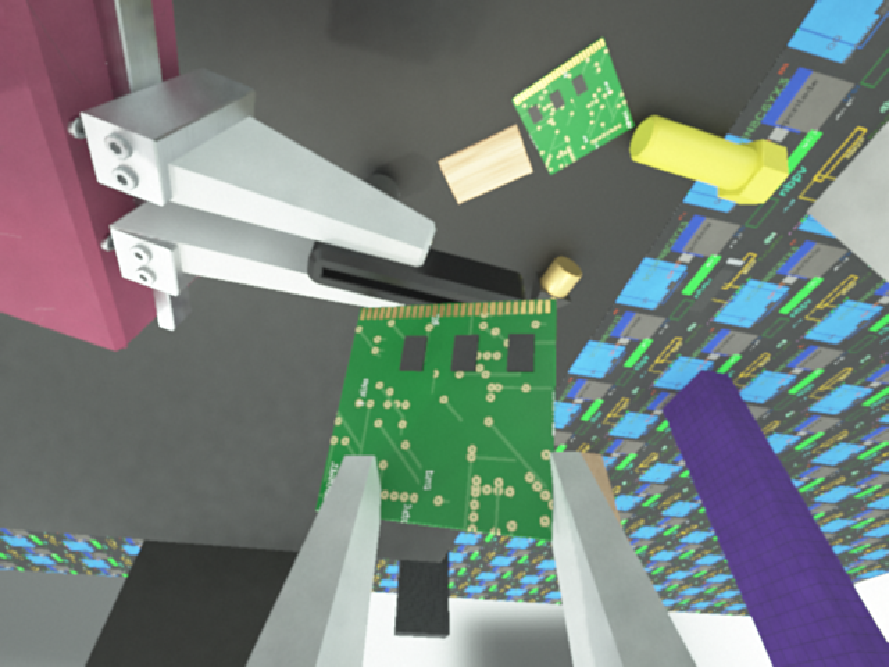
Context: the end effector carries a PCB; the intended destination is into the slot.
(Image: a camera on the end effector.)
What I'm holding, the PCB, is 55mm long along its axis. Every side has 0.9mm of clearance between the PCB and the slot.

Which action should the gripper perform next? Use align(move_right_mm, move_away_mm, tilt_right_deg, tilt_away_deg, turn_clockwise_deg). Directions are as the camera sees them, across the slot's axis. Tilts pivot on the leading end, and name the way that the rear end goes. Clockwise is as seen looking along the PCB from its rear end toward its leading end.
align(-9.0, 4.7, 6, -20, 34)

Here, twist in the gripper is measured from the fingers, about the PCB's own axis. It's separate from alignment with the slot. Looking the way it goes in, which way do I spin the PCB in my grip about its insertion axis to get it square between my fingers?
Clockwise
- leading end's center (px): (452,304)
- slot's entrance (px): (420,296)
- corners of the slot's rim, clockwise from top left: (322,267), (511,314), (507,321), (321,277)
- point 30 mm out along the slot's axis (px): (415,376)
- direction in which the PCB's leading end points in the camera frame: [0.12, -0.90, 0.41]
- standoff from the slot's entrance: 8.5 mm
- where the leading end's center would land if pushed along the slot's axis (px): (451,284)
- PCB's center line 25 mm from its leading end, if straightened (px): (453,376)
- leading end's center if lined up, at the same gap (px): (419,316)
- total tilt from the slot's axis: 21.2°
